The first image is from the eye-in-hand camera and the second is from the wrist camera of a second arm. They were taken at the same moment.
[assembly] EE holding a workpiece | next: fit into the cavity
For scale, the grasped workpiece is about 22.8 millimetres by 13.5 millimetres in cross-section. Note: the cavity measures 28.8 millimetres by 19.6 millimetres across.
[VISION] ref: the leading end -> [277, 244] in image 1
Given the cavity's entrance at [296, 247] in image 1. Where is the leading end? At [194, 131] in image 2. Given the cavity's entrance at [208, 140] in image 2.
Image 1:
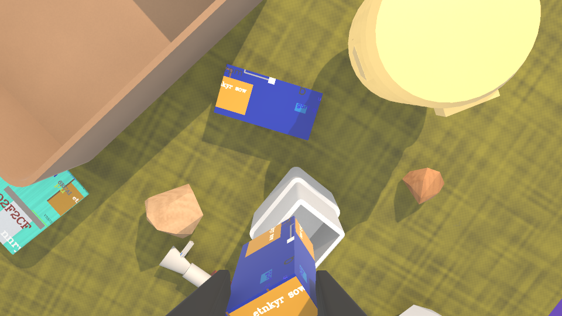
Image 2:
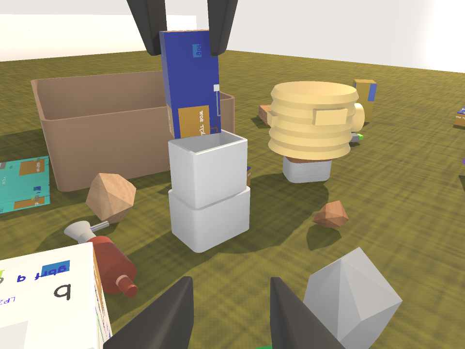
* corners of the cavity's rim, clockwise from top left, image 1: [300, 204], [340, 235], [292, 288], [253, 259]
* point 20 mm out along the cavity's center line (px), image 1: [298, 271]
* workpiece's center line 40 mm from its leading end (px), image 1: [272, 302]
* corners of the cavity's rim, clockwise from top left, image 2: [171, 141], [219, 129], [243, 139], [194, 152]
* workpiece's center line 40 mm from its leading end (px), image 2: [188, 44]
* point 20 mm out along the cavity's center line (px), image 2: [206, 98]
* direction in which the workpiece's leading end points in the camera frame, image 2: [0.02, 0.90, 0.44]
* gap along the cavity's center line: 3 mm
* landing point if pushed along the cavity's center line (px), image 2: [195, 137]
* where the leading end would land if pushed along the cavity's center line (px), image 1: [277, 241]
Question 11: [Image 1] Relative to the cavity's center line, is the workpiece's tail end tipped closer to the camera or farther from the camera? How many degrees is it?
0°
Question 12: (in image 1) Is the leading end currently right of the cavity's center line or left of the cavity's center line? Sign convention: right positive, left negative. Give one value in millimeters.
-7
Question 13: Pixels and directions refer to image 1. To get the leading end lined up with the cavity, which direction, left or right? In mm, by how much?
right, 7 mm
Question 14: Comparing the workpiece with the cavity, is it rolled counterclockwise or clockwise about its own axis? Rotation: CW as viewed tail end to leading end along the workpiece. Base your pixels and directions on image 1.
clockwise
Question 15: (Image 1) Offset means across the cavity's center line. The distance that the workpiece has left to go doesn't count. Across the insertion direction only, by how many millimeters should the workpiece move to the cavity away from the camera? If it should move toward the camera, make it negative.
+3 mm
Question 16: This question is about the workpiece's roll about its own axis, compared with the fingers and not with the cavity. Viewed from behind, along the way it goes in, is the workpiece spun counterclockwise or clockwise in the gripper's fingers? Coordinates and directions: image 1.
counterclockwise
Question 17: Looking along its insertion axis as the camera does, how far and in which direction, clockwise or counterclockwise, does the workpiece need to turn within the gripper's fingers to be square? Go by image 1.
It needs to turn 32° clockwise in the fingers.
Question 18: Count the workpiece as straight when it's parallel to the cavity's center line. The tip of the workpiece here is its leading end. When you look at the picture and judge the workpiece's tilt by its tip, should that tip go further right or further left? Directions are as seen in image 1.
The tip should go further left.
